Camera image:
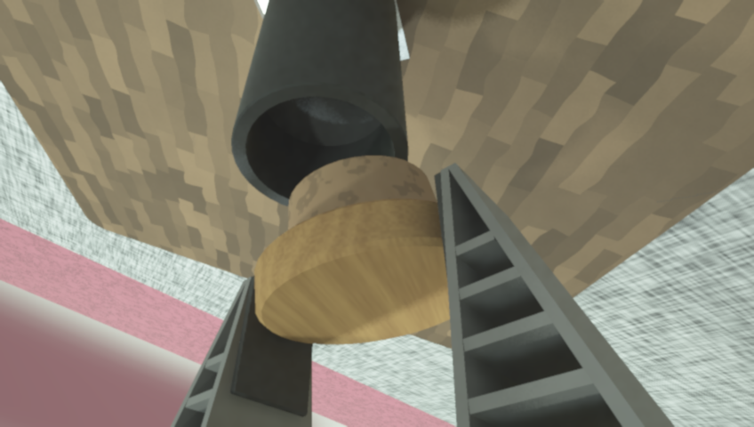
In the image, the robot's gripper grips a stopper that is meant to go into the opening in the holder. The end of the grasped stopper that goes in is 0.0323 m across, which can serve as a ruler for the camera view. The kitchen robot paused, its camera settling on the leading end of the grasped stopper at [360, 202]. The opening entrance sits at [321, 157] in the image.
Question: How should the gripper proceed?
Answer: Tilt the stopper's rear end 9° to the left and 6° nearer to the camera, pivoting on its leading end. Shift the stopper 9.1 mm to the left and 2.1 mm nearer to the camera. Then slide it straight in.

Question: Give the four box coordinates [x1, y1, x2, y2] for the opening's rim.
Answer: [245, 97, 394, 205]

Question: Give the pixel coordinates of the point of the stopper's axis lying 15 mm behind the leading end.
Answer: [372, 264]

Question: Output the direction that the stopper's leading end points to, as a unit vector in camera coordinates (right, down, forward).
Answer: [-0.17, -0.83, 0.54]

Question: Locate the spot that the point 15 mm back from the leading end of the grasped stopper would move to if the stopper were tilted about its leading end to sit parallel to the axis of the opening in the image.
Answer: [360, 260]

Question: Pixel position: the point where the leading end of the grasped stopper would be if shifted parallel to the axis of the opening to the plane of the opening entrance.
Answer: [361, 166]

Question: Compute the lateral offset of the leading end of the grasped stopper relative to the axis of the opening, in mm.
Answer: 9.4
